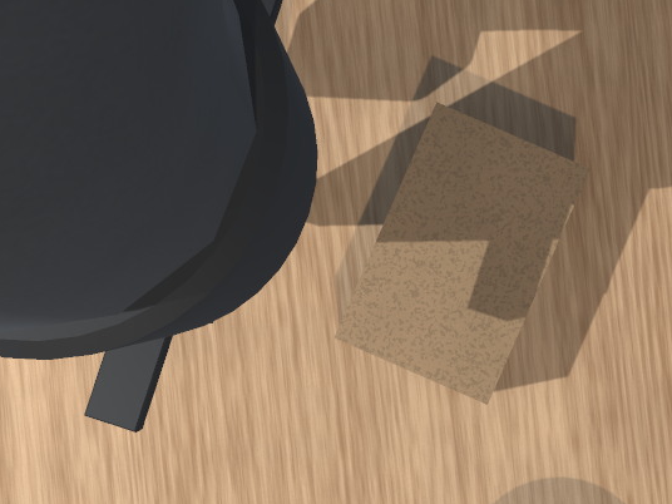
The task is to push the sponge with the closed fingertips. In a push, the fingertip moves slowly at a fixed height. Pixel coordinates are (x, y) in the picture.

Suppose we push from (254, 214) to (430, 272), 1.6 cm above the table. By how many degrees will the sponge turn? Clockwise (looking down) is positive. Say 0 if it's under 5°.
-9
